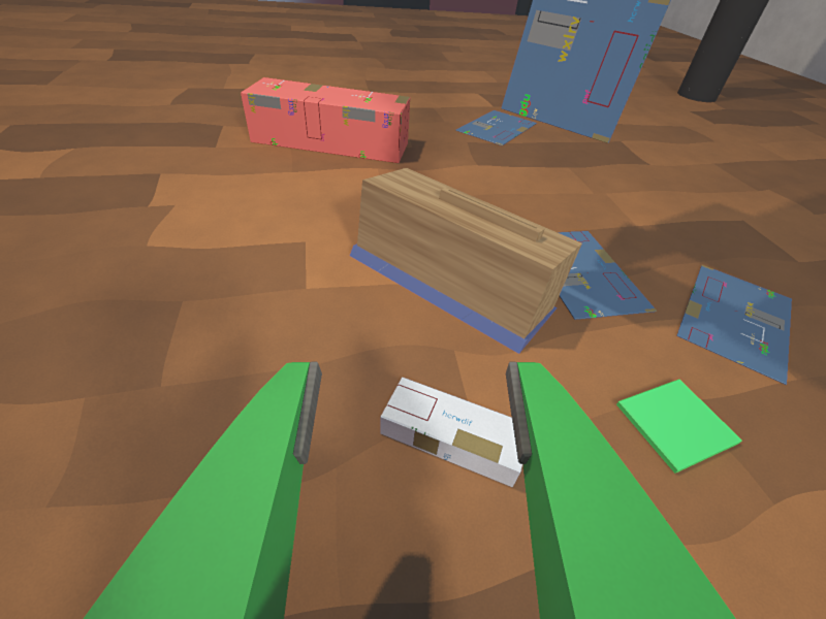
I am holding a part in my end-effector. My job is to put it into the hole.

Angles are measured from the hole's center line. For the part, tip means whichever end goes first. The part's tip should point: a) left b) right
b

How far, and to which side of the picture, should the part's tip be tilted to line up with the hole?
2° to the right

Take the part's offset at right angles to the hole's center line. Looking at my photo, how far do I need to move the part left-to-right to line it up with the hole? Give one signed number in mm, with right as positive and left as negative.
-16.2 mm

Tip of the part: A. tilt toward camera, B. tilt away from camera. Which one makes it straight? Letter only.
B

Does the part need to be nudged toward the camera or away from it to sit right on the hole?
Away from it

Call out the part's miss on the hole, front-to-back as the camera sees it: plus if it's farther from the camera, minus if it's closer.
-7.1 mm
